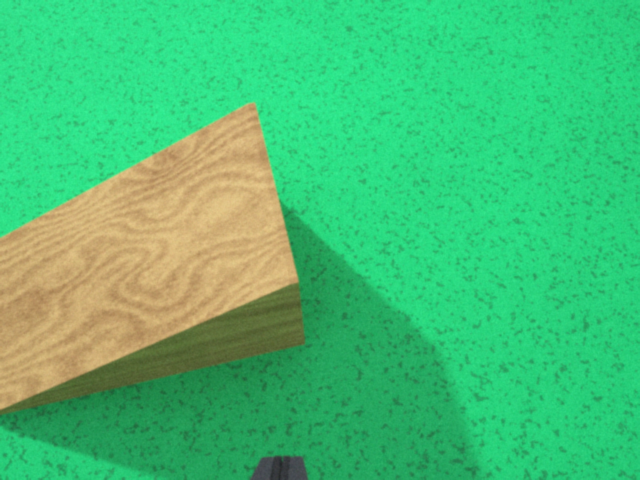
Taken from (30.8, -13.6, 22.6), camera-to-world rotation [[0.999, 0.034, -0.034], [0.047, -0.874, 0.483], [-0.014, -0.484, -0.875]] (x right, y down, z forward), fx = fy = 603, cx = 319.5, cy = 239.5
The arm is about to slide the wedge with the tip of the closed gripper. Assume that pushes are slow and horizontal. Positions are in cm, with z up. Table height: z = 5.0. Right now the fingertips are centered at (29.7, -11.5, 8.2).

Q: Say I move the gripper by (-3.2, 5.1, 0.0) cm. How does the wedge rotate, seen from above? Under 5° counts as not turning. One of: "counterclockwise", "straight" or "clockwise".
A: straight
